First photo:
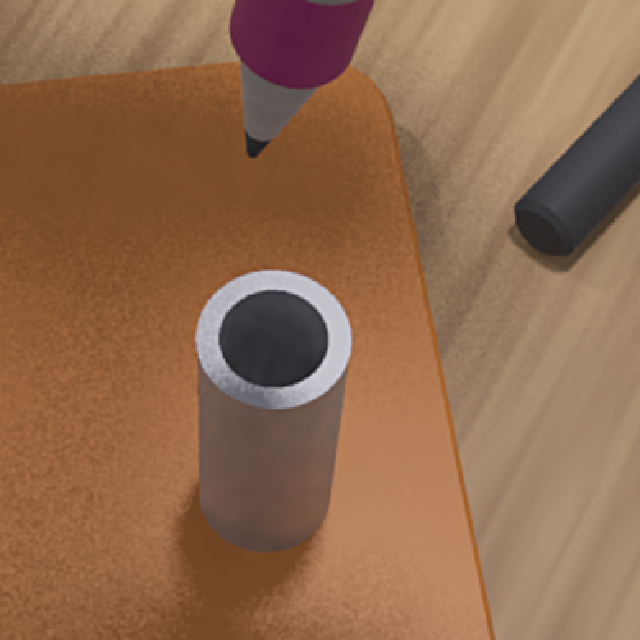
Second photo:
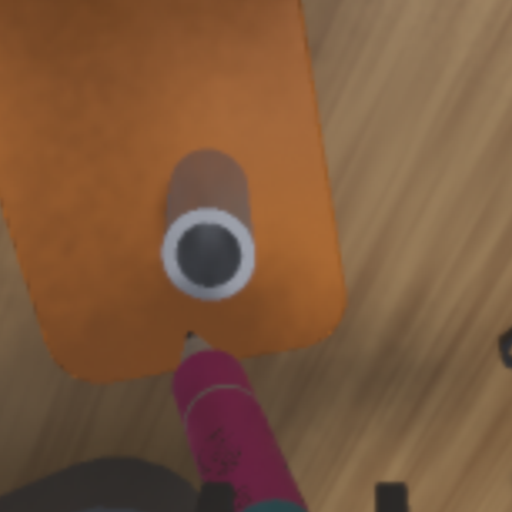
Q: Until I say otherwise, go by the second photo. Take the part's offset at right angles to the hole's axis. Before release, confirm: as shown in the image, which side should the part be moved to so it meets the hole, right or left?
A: Right
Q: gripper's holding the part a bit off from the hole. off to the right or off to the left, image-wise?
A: to the left
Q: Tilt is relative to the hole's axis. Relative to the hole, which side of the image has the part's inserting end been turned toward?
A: Left
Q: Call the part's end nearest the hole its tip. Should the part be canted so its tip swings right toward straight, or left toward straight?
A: Right
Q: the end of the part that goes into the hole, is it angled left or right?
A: left
